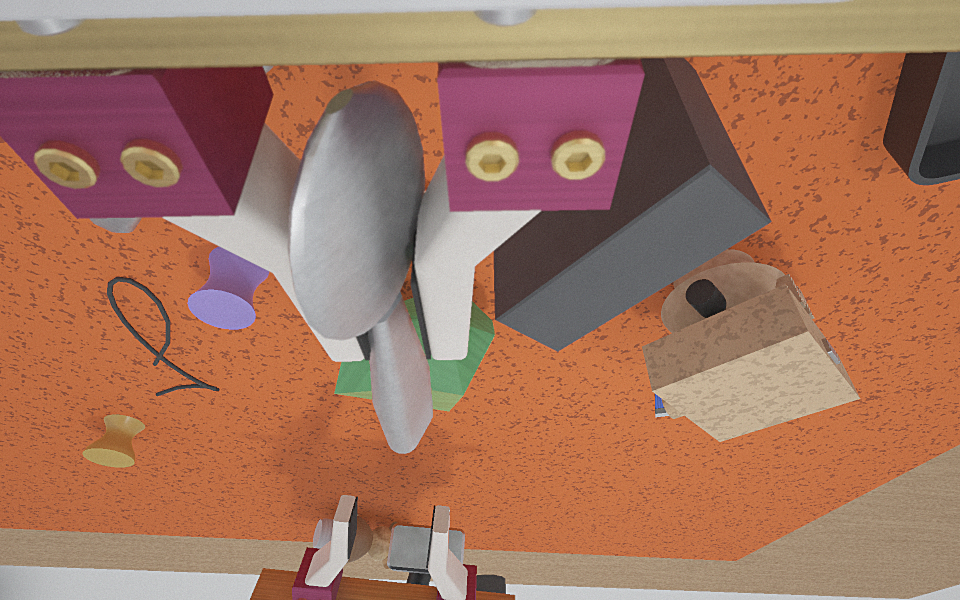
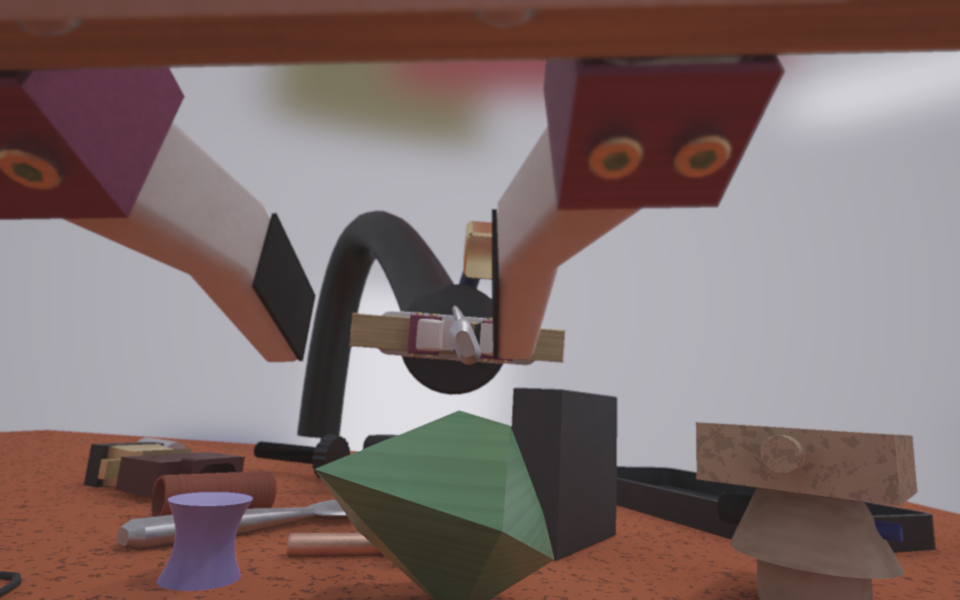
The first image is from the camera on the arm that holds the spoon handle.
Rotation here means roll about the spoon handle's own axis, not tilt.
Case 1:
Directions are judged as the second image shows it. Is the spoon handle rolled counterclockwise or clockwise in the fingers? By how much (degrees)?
27.4° counterclockwise
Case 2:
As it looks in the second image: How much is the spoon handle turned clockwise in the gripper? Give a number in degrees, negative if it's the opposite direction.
-27.4
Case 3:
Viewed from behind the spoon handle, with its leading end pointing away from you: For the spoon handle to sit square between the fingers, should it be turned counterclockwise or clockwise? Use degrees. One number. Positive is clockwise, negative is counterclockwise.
-27.4
